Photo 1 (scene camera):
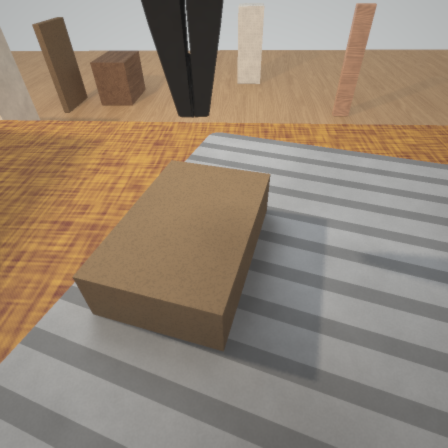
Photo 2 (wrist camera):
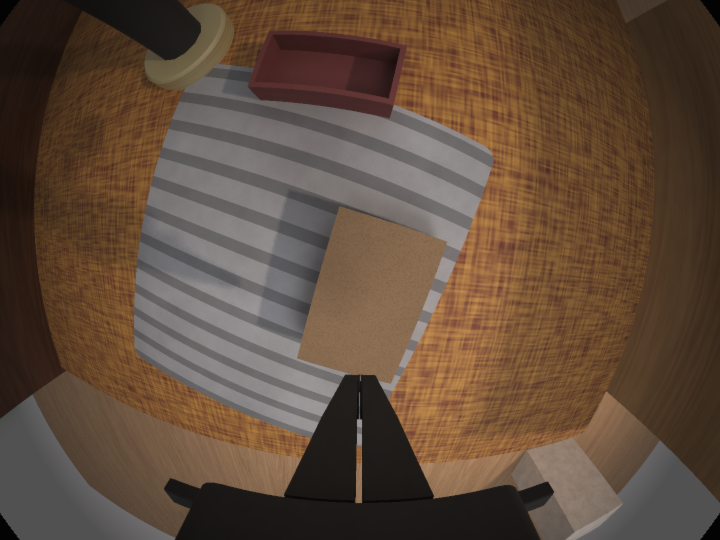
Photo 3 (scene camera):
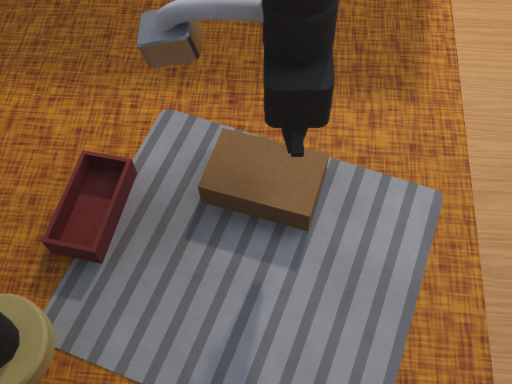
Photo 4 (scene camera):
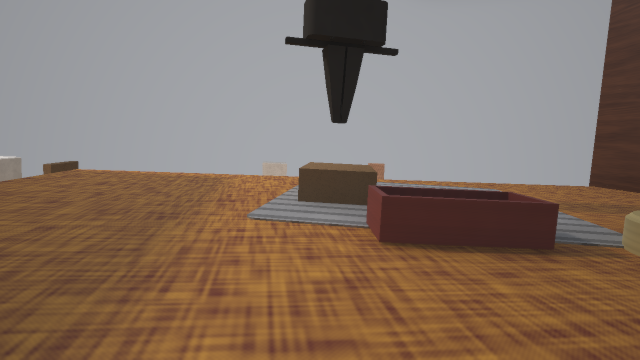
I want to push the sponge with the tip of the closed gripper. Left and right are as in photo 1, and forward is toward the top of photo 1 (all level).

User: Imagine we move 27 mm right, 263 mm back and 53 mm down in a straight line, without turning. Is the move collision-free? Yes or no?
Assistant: Yes
